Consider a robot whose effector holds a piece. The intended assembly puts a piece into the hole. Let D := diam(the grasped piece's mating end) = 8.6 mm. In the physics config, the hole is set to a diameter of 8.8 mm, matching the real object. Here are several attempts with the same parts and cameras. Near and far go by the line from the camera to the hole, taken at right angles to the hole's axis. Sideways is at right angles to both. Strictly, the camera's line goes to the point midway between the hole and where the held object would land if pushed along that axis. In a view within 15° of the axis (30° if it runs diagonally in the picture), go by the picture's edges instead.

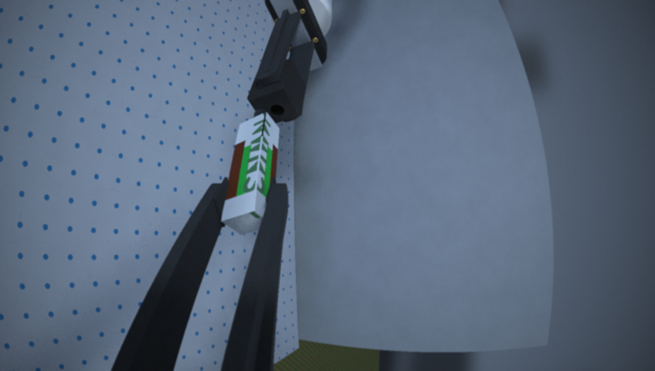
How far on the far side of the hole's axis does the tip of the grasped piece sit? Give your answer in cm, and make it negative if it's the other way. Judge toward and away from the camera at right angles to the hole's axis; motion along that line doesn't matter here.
-0.6
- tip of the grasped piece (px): (261, 114)
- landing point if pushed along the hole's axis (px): (265, 99)

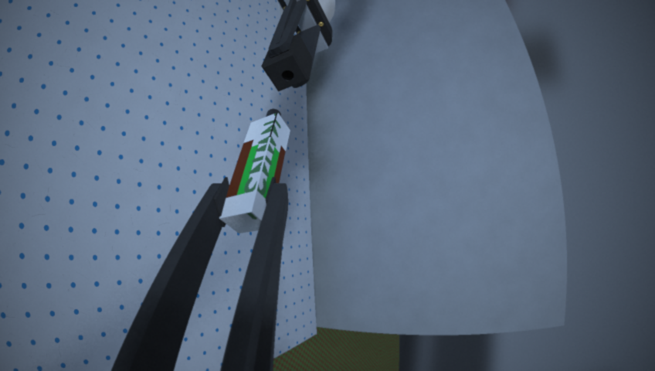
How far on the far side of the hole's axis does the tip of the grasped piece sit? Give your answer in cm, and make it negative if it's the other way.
-0.6
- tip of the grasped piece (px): (274, 114)
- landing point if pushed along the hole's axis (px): (286, 68)

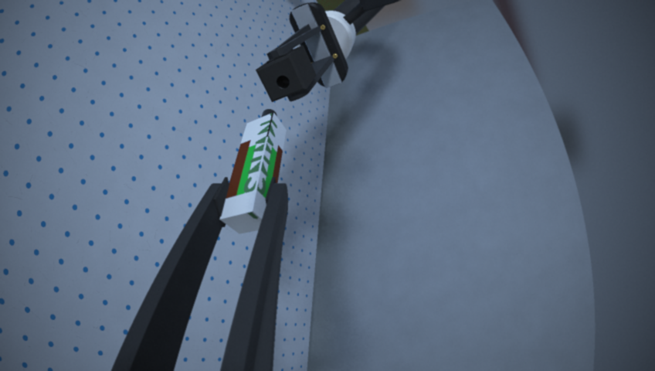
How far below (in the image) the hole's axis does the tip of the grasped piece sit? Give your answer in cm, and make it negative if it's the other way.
1.1
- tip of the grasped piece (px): (269, 114)
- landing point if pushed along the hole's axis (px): (284, 96)

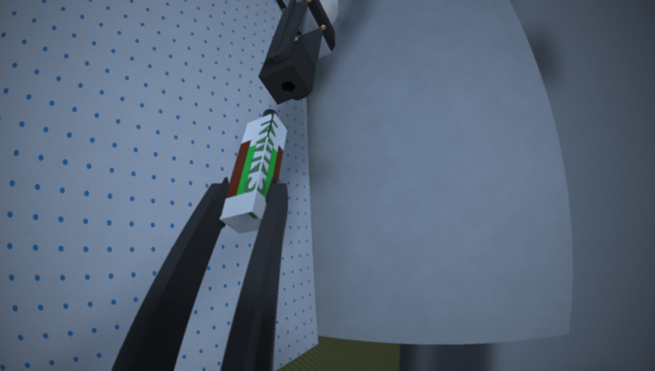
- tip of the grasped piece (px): (270, 114)
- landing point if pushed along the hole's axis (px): (277, 87)

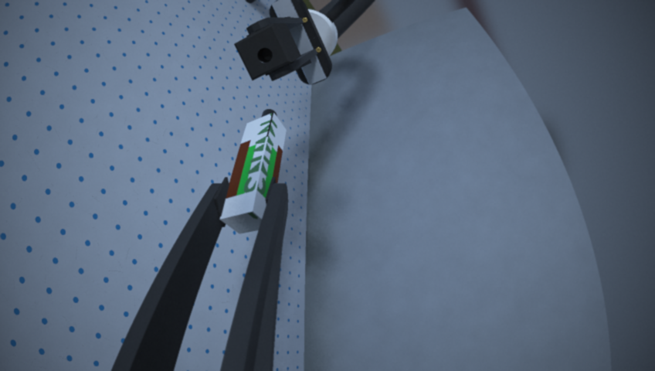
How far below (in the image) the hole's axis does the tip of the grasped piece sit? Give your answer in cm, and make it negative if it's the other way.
3.4
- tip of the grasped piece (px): (269, 114)
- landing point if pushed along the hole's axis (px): (273, 110)

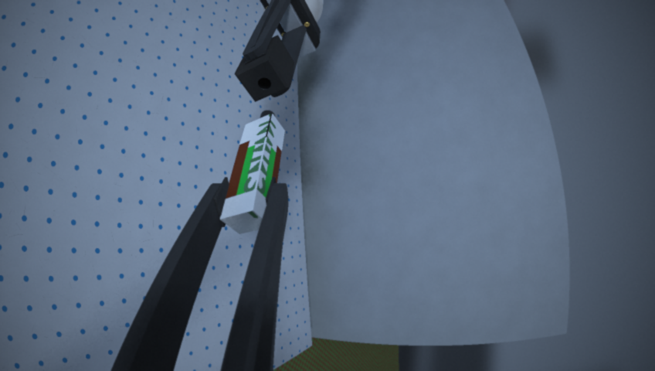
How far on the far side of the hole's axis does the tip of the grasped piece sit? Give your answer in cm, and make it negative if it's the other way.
0.3
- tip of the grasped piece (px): (268, 115)
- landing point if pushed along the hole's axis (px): (274, 90)

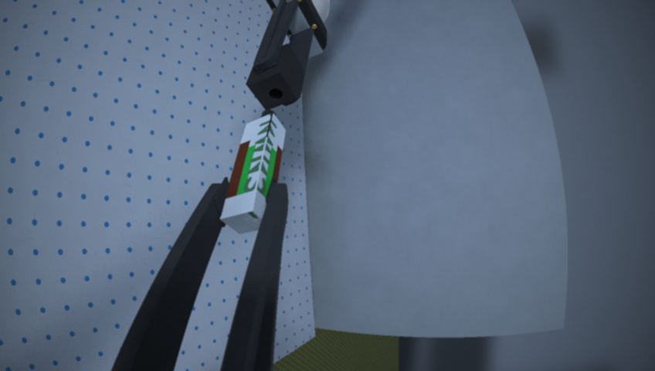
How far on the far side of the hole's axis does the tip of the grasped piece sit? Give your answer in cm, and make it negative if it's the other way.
-0.3
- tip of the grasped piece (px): (269, 115)
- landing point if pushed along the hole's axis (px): (275, 89)
